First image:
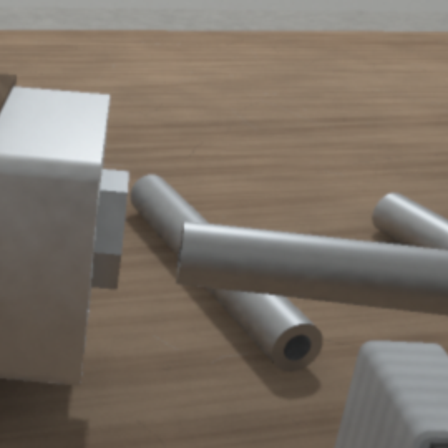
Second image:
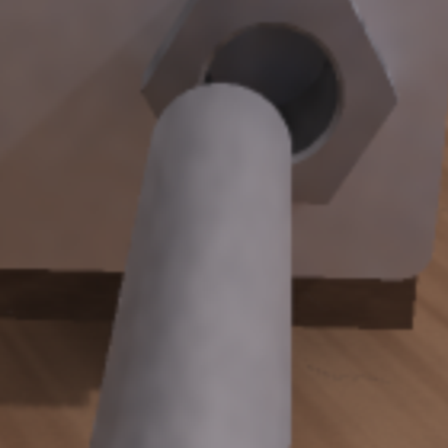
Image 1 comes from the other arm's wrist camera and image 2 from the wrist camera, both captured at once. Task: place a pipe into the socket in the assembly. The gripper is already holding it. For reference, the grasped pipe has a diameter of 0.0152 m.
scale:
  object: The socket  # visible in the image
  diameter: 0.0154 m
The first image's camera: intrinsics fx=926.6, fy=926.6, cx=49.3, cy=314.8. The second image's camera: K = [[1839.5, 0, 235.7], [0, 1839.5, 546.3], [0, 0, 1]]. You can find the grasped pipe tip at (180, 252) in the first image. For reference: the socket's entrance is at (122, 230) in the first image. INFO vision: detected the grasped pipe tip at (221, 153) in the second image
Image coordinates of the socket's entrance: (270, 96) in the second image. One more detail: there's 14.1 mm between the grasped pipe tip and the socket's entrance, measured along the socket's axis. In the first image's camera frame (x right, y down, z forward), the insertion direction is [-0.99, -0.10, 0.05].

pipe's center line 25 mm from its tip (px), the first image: (285, 264)
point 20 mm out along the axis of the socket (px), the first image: (204, 238)
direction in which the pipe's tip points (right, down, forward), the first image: [-0.99, -0.12, 0.09]
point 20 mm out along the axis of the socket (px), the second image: (277, 156)
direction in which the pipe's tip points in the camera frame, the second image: [0.03, -0.52, 0.85]
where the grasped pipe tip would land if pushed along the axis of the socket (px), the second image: (219, 111)
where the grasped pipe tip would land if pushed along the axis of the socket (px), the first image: (121, 247)
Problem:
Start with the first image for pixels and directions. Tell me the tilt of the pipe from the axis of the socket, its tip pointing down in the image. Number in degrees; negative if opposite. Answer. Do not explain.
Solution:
-1
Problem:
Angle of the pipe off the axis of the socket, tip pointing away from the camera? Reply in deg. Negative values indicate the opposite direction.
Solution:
2
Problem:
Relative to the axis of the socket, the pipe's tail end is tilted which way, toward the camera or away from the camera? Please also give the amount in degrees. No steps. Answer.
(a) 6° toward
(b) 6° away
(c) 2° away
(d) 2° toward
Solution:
d
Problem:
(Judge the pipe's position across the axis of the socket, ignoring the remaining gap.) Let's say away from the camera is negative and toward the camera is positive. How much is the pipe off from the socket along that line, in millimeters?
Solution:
+4.5 mm
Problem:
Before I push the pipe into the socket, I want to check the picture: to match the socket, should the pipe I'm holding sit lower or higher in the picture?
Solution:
higher
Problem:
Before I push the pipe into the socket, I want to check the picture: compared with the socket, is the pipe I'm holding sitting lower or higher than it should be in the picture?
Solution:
lower
